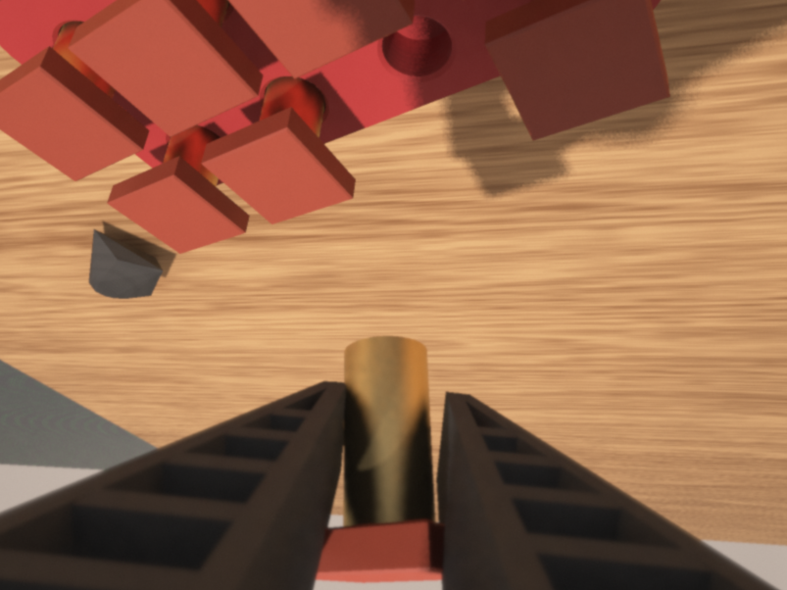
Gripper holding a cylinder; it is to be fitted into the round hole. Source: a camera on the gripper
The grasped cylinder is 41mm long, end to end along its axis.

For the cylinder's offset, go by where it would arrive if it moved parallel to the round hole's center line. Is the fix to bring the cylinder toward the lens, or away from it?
Toward the lens, 4.7 mm.

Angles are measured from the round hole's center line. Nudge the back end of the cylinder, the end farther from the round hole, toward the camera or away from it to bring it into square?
Toward the camera

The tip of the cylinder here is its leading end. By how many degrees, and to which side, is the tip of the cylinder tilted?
6° to the left

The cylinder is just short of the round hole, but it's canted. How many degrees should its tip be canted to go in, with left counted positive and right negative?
-6°

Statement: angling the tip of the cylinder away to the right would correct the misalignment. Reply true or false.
true
